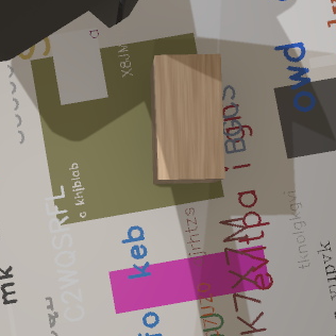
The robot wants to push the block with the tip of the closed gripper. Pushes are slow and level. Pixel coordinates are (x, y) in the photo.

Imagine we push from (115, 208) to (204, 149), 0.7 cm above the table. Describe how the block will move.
It slides, and turns counterclockwise by about 45° (seen from above).
